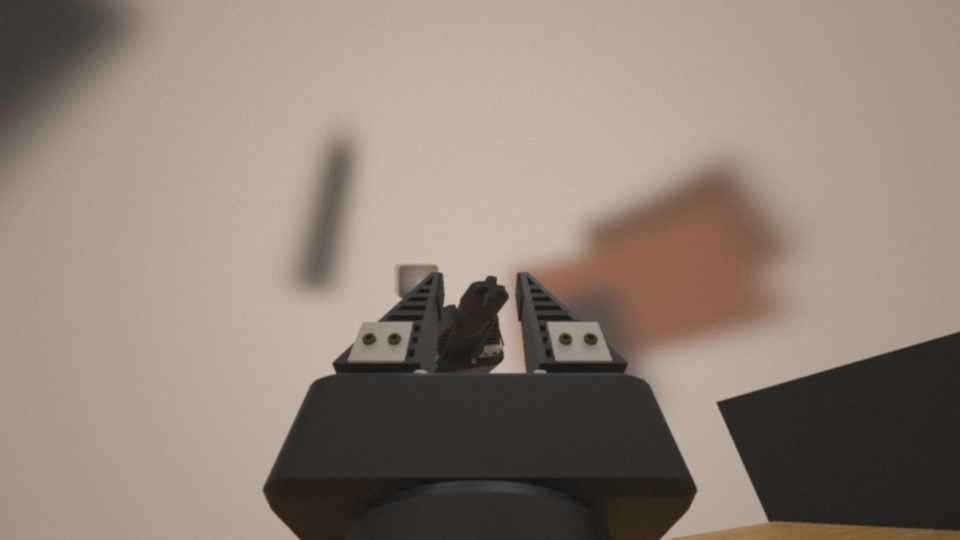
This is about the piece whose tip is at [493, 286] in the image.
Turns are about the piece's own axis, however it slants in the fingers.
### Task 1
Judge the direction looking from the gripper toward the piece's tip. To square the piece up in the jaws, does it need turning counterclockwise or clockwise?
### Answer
clockwise
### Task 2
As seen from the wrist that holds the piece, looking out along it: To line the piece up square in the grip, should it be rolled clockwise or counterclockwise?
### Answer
clockwise
